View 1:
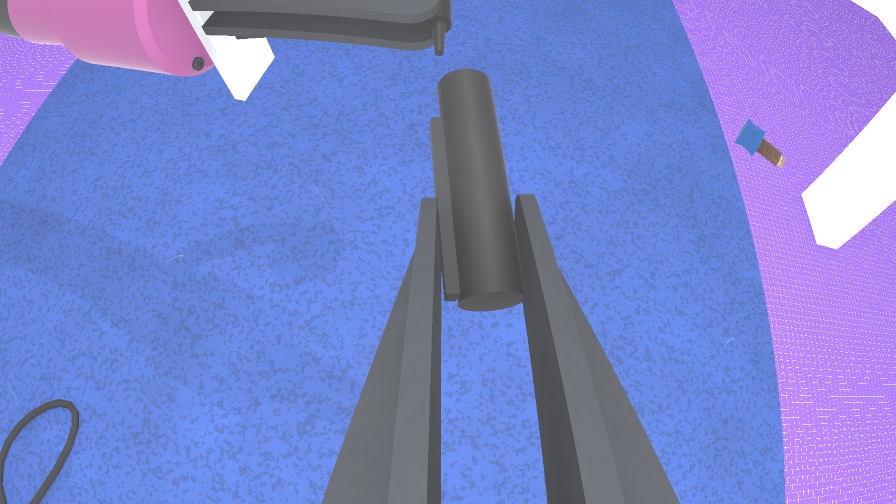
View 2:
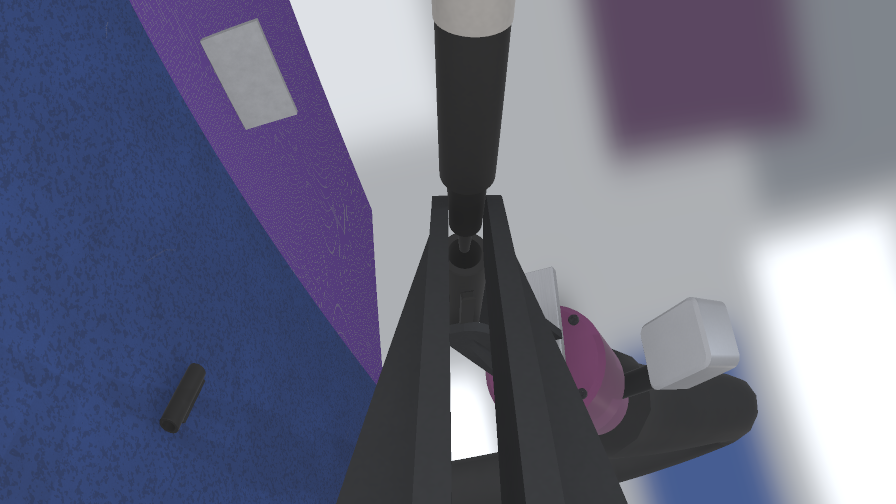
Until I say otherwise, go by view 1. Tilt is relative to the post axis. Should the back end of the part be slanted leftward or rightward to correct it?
It should be slanted leftward.
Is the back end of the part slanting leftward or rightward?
It slants rightward.
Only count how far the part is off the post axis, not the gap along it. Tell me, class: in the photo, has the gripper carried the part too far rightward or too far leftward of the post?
It has carried it too far rightward.
